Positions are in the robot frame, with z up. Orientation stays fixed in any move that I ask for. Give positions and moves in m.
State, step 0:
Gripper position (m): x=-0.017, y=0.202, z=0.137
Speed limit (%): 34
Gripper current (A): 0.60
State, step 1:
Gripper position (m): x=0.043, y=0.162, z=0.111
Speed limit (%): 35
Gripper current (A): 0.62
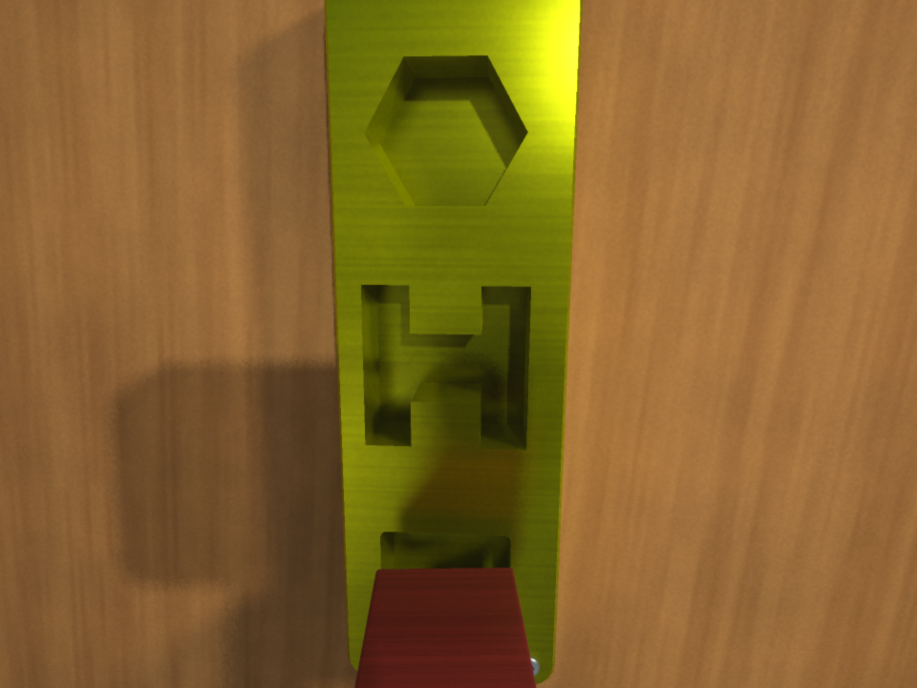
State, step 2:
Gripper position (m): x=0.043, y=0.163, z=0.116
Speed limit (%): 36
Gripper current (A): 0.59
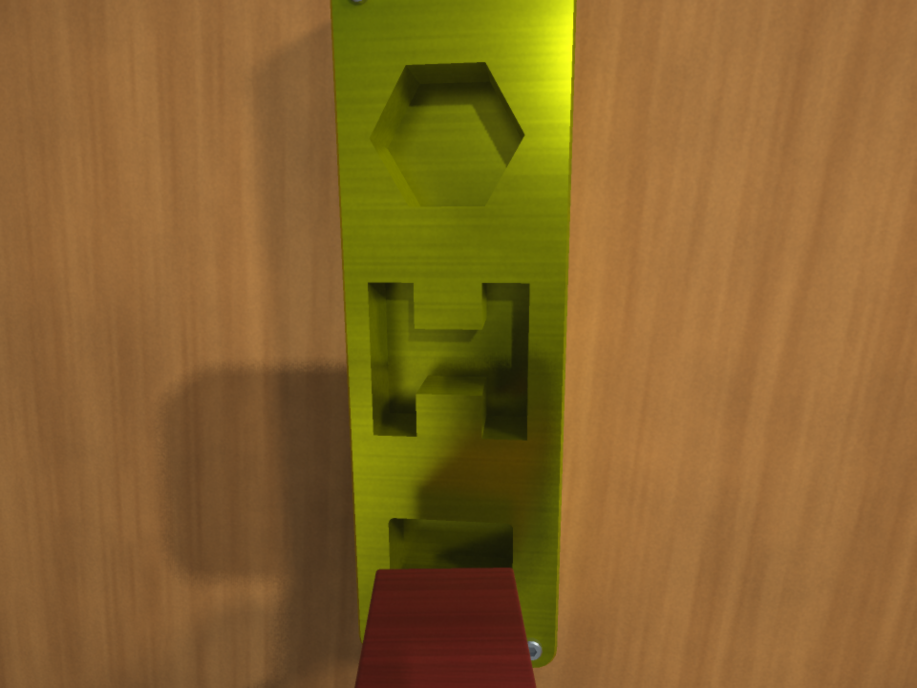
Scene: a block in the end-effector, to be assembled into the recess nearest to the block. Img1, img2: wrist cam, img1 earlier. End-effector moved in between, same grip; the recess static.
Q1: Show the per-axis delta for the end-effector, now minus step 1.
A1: x=0.000, y=0.001, z=0.005
